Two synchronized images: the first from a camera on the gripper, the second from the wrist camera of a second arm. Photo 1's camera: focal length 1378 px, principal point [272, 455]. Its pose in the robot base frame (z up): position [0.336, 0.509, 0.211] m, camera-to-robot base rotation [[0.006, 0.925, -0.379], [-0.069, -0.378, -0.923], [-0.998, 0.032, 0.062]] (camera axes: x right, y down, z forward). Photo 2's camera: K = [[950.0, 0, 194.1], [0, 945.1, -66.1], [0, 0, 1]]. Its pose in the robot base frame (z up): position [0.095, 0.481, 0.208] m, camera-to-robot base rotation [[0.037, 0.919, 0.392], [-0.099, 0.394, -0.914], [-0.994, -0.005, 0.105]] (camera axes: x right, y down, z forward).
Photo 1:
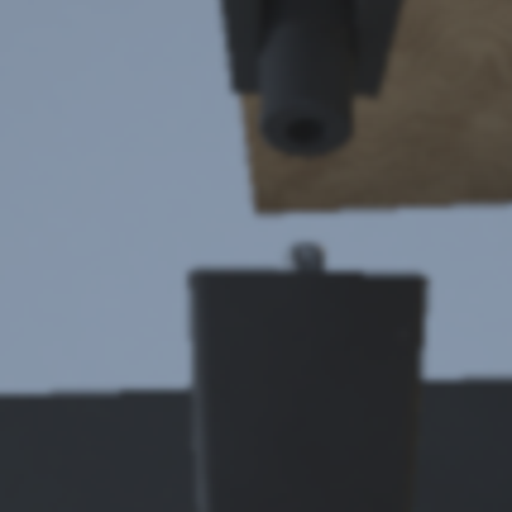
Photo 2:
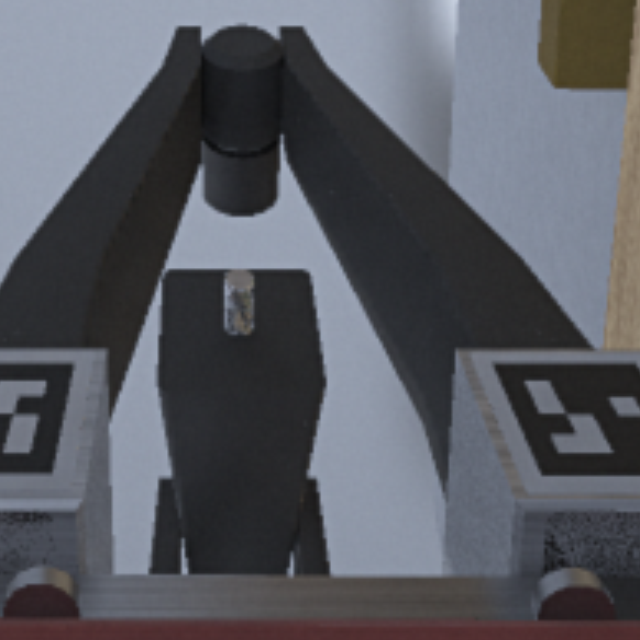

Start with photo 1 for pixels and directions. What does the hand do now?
It's lined up and straight, so slide it straight in.
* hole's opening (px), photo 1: [306, 131]
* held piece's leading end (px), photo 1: [305, 251]
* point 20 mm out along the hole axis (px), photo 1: [305, 245]
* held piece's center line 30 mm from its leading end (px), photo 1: [302, 438]
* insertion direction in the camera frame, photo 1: [0.02, -0.93, 0.38]
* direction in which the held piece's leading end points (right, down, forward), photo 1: [0.02, -0.93, 0.38]
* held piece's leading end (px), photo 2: [239, 278]
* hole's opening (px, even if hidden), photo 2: [240, 193]
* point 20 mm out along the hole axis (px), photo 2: [239, 274]
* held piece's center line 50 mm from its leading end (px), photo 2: [237, 454]
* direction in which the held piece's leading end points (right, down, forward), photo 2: [-0.01, -0.92, -0.39]
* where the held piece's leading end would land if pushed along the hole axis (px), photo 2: [240, 193]
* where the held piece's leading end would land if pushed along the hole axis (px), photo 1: [306, 131]
